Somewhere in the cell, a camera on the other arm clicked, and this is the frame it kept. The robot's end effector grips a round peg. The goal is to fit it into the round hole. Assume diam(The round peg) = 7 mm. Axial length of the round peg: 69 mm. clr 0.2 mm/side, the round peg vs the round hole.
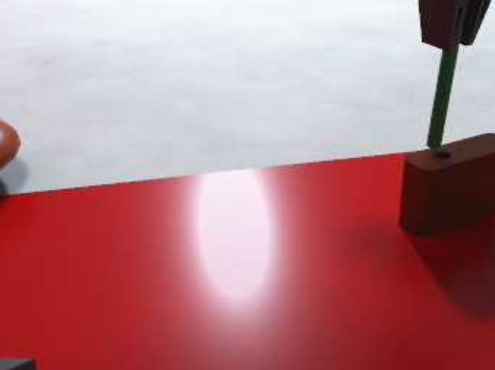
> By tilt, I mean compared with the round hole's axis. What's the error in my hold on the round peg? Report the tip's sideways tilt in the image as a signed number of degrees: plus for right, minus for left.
-4°

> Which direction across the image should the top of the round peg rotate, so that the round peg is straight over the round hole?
Left

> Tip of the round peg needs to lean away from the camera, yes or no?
Yes

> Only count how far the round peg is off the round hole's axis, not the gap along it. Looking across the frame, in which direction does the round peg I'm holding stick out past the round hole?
To the left.

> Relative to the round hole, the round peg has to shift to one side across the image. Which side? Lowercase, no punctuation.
right

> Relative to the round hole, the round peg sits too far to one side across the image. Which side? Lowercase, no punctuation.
left

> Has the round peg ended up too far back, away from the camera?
Yes
